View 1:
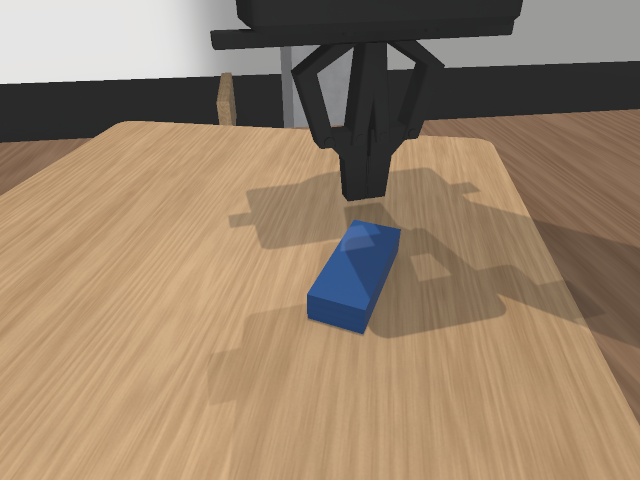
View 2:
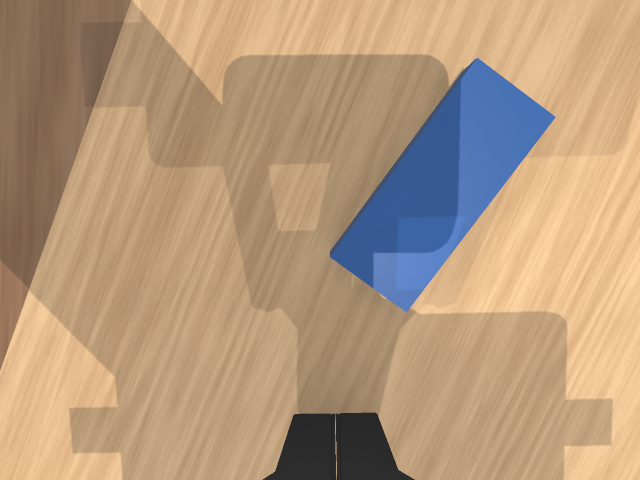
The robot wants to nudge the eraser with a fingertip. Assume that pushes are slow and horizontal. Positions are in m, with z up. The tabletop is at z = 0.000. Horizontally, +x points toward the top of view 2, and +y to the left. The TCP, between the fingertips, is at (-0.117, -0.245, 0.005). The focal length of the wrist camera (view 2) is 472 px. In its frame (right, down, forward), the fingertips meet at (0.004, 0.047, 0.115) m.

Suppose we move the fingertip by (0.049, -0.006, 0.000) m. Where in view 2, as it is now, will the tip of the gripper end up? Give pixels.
(363, 232)

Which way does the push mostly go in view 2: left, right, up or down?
up

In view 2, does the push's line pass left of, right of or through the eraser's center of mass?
Left of it

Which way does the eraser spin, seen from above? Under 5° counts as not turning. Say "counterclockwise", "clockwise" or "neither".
clockwise
